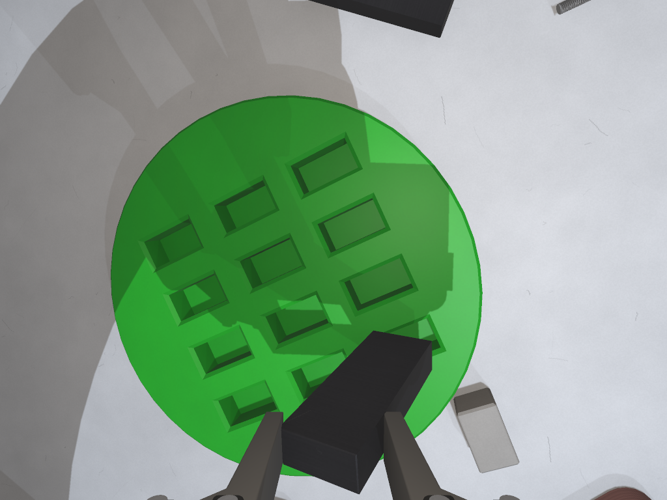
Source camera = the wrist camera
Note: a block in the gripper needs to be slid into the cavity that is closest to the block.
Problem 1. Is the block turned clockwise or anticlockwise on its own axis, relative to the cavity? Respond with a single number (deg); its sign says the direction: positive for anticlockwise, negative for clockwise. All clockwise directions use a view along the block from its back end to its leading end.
-24.7
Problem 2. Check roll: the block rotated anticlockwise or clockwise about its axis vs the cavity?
Clockwise
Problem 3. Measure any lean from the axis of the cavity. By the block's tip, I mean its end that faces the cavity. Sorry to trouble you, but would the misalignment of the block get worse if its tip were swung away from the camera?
No
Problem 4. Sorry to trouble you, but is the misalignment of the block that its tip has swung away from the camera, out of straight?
No
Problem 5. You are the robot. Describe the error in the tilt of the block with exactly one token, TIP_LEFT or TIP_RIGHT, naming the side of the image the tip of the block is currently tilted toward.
TIP_RIGHT
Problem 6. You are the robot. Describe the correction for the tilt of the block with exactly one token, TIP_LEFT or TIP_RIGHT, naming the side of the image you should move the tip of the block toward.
TIP_LEFT
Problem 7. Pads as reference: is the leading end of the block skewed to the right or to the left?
Right
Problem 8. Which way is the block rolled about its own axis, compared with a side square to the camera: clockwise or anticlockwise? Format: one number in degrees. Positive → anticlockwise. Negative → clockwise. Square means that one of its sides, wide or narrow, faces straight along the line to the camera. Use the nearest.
33.3
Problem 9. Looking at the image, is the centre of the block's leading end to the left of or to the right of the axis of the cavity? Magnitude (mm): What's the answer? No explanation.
Left, 1 mm
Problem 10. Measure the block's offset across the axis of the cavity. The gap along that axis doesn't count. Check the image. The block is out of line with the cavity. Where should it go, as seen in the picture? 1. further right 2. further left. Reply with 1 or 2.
1
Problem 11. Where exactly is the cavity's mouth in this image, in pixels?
(405, 345)
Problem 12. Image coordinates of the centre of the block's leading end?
(402, 349)
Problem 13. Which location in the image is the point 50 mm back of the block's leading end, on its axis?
(356, 408)
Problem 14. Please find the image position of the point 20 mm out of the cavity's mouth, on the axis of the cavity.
(404, 359)
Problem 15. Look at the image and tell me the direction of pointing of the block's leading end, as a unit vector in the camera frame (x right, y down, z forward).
[0.49, -0.26, 0.83]
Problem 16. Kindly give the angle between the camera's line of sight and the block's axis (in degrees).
35.0°
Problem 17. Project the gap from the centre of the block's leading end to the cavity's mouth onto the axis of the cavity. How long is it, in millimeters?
7 mm
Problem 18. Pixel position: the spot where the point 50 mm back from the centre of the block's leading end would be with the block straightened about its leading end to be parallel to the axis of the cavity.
(398, 395)
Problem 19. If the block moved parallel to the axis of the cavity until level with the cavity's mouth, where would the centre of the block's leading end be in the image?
(402, 344)
